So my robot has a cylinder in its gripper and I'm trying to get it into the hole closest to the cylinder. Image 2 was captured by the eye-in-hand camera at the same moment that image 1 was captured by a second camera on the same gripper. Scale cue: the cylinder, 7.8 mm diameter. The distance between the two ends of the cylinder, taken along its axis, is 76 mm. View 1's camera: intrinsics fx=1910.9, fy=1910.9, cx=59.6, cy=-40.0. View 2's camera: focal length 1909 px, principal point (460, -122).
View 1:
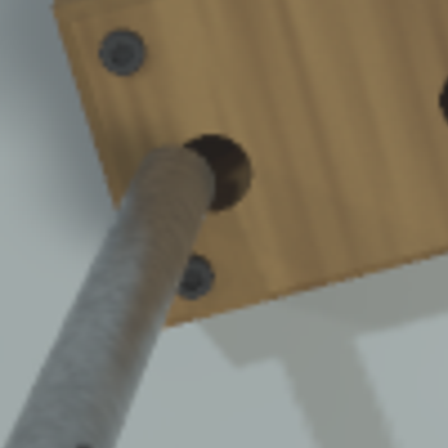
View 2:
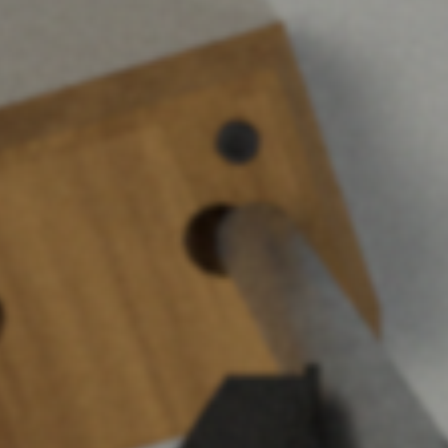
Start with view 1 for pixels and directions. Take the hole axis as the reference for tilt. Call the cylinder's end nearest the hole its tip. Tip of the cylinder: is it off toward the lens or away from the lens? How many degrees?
Toward the lens, 7°

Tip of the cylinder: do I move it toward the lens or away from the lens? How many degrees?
Away from the lens, 7°

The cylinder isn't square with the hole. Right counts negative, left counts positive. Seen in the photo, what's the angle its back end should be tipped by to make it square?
-13°

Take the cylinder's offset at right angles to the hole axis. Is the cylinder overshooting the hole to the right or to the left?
left

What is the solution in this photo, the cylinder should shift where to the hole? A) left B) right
B
